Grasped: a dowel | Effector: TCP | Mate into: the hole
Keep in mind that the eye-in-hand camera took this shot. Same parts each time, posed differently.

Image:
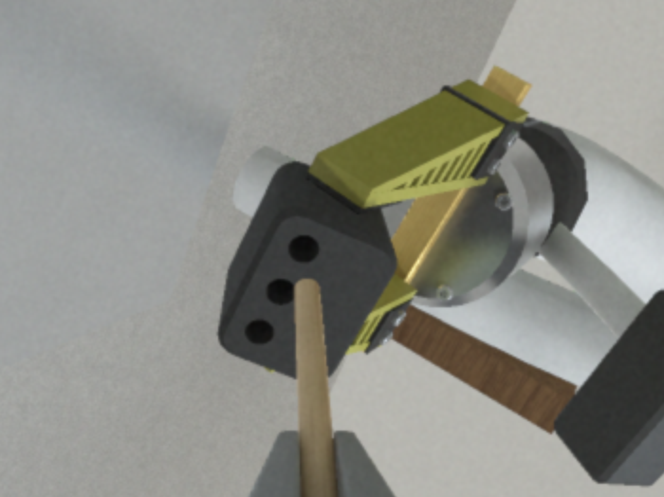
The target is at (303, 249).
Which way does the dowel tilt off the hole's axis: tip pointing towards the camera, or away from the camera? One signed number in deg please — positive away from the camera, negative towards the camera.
0
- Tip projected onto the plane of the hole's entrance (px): (304, 247)

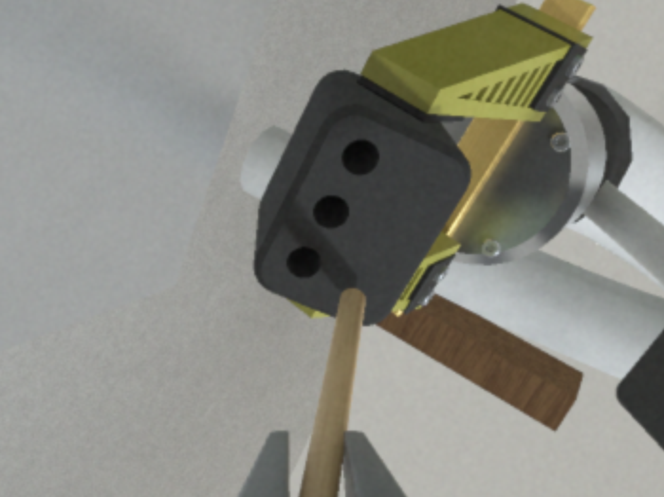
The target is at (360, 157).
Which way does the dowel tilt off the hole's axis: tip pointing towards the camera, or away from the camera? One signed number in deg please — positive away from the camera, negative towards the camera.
5
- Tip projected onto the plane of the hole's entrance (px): (351, 289)

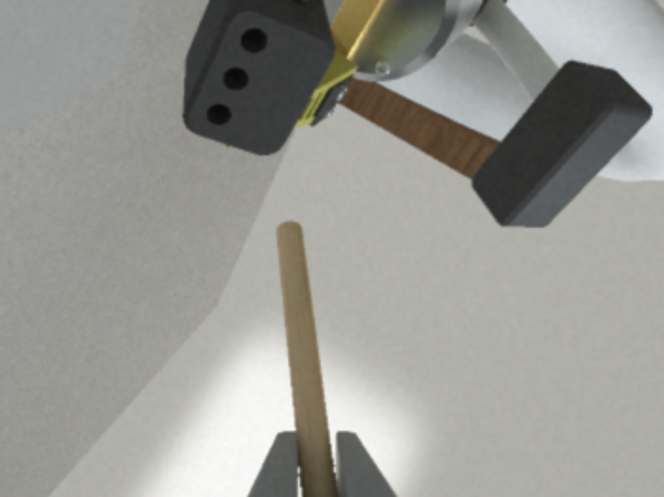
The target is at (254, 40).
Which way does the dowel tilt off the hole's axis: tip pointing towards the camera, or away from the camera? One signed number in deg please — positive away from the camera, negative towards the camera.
0
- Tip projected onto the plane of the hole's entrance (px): (267, 44)

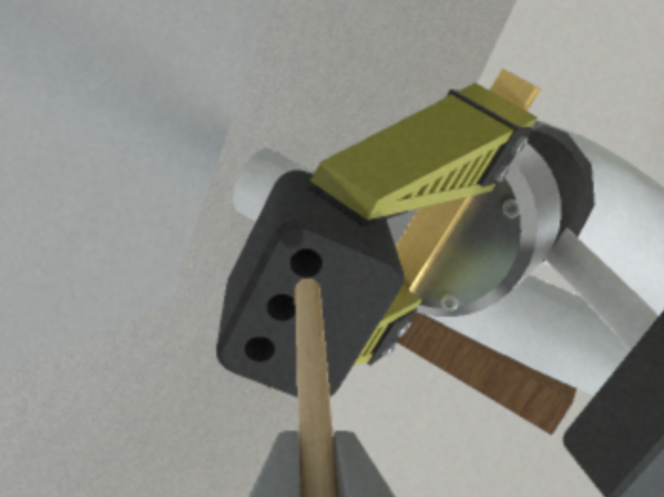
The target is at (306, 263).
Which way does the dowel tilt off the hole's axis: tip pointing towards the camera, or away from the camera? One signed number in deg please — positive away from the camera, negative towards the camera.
0
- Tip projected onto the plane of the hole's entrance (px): (306, 263)

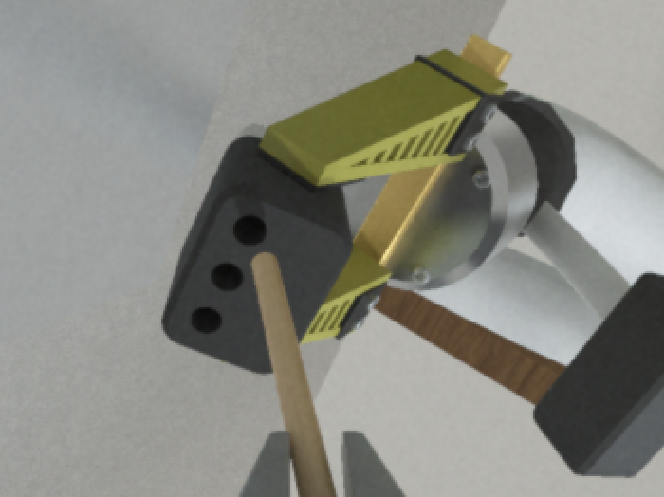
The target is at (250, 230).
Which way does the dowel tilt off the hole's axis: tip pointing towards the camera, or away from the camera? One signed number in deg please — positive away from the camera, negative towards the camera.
-6
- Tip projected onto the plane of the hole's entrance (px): (265, 238)

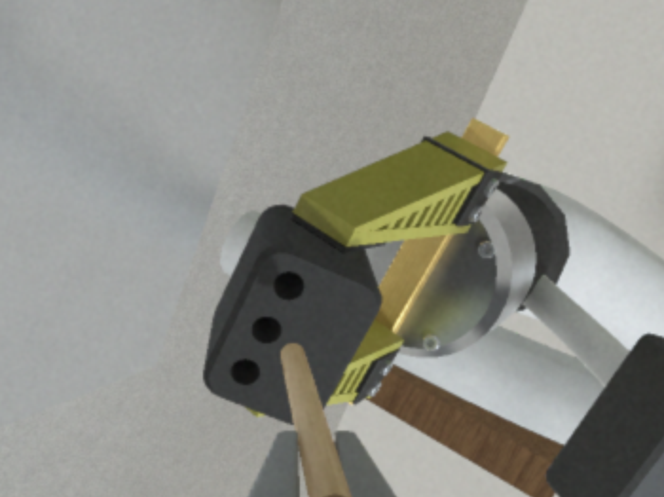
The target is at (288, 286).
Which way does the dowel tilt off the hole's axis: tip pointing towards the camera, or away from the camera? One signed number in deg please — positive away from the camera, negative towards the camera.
13
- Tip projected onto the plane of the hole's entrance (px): (290, 316)

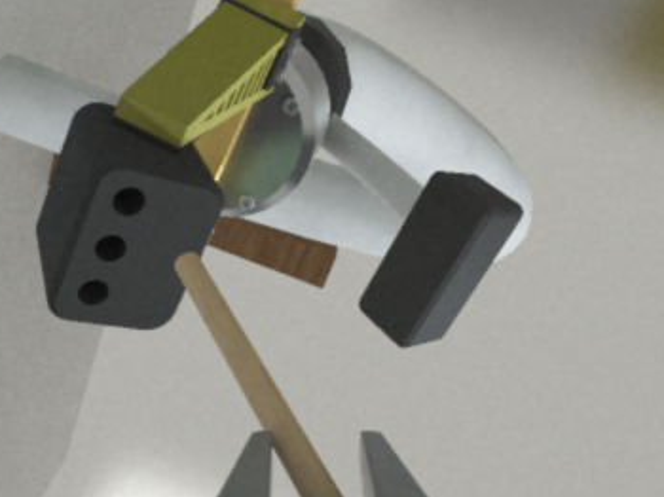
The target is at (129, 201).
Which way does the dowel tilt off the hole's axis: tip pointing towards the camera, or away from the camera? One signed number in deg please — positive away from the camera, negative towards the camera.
-4
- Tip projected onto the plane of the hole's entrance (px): (157, 197)

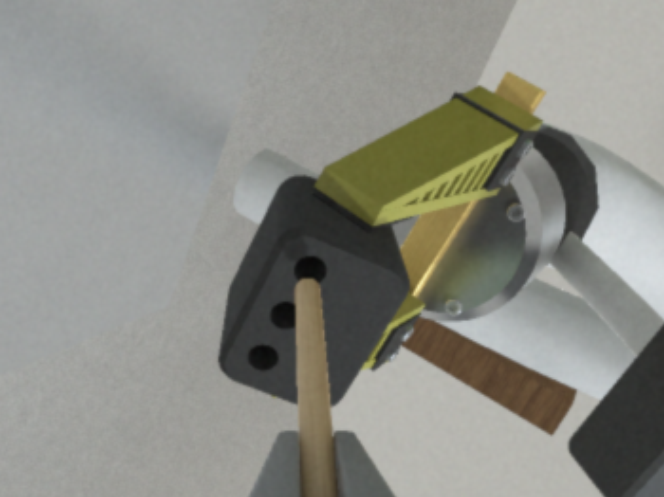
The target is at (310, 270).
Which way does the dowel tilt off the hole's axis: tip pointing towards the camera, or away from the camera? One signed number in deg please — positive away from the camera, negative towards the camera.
0
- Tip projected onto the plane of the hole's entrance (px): (306, 269)
